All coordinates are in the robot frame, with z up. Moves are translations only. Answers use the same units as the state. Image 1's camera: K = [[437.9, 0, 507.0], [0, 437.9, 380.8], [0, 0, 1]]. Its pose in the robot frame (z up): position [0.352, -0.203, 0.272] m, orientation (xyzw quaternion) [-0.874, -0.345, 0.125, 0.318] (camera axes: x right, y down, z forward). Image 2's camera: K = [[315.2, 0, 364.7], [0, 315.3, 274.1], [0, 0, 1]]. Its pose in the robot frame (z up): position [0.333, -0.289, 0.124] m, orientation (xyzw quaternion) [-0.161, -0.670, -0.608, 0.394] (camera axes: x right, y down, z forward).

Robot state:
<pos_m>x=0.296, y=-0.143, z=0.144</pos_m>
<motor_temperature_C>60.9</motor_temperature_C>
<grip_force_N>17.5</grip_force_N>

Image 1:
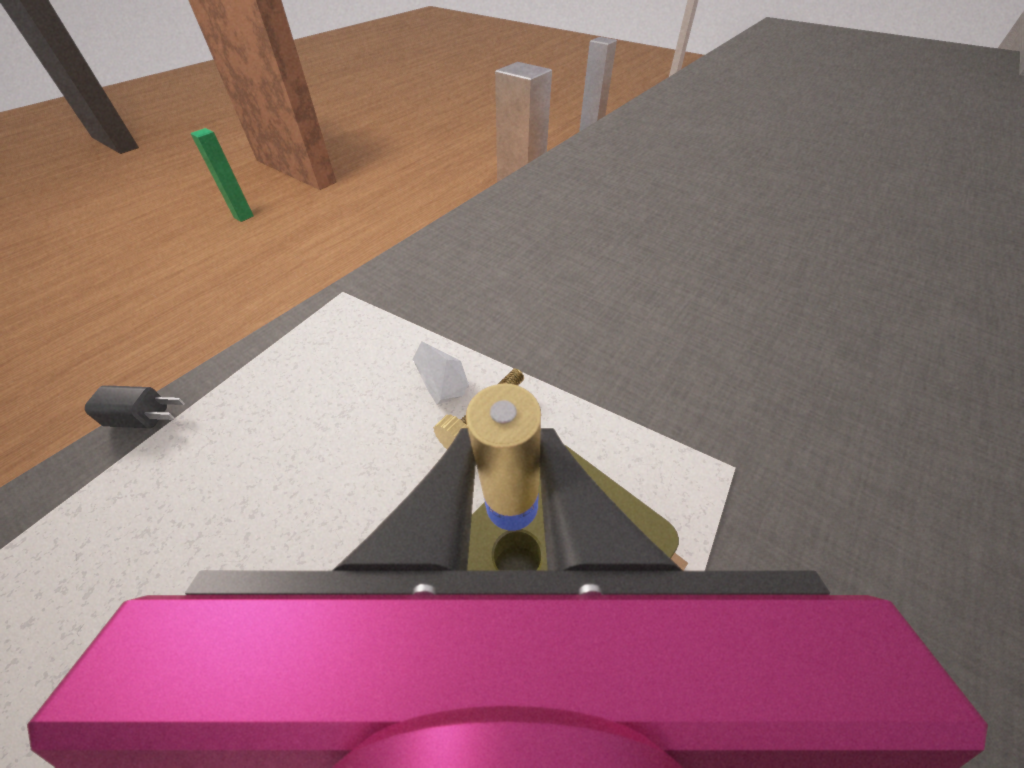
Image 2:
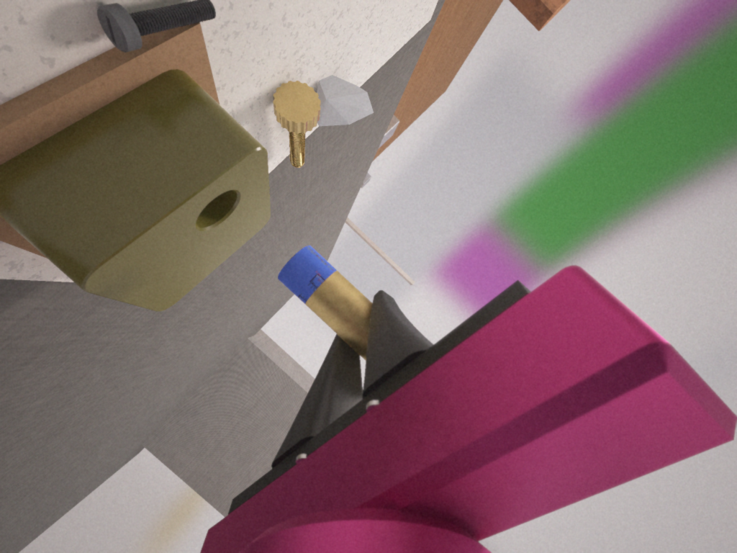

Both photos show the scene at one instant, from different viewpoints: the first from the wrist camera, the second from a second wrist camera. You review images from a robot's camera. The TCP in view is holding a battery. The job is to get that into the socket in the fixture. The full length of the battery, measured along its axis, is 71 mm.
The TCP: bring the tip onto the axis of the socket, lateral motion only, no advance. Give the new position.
x=0.303, y=-0.146, z=0.144
